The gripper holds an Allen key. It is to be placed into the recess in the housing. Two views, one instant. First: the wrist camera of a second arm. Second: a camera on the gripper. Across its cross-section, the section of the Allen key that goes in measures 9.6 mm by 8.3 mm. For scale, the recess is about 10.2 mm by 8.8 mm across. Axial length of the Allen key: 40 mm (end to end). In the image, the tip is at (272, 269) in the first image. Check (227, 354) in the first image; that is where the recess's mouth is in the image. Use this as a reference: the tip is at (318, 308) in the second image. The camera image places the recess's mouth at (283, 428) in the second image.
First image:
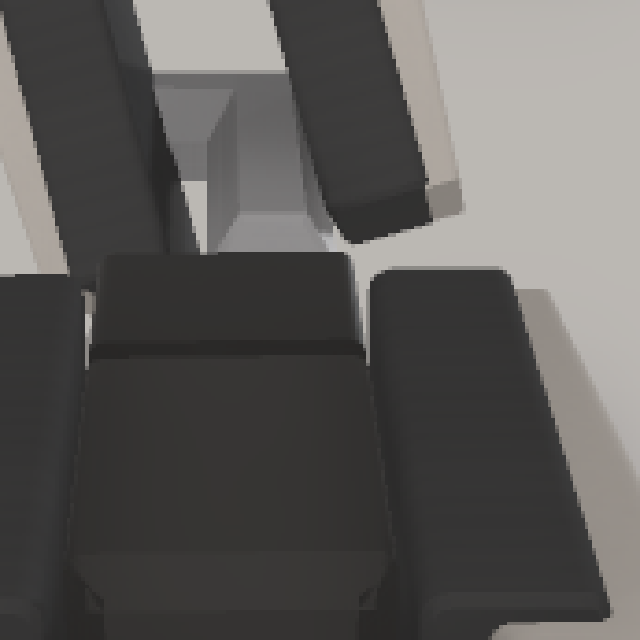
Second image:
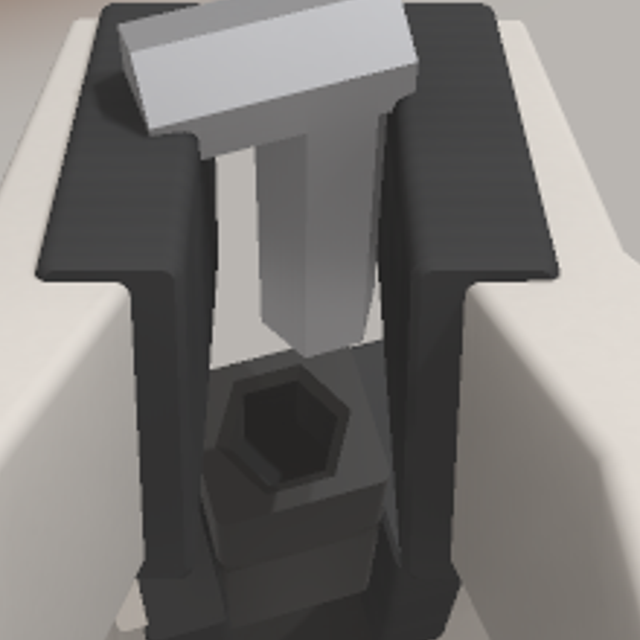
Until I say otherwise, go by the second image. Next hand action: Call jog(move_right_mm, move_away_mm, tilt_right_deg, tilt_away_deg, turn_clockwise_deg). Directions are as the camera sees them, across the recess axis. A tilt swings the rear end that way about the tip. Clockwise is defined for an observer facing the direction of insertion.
jog(-2.4, -3.4, 1, -3, 1)
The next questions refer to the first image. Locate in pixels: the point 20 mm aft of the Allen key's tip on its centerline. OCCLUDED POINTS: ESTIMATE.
(266, 181)
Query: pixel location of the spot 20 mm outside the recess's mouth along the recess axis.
(225, 230)
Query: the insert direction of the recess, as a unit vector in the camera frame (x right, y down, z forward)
[-0.02, 0.45, -0.89]
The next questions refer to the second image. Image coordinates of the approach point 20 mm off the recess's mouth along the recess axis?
(286, 338)
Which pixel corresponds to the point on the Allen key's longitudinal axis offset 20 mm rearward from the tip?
(320, 177)
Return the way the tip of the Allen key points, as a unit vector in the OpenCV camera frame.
[-0.01, 0.58, 0.81]
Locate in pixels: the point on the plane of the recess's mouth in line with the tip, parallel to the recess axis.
(312, 393)
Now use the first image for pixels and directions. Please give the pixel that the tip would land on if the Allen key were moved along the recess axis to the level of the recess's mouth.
(280, 387)
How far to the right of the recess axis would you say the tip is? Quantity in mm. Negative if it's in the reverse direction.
3.3
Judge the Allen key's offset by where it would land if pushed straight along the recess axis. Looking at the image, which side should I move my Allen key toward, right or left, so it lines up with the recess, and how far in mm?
Left, 3.3 mm
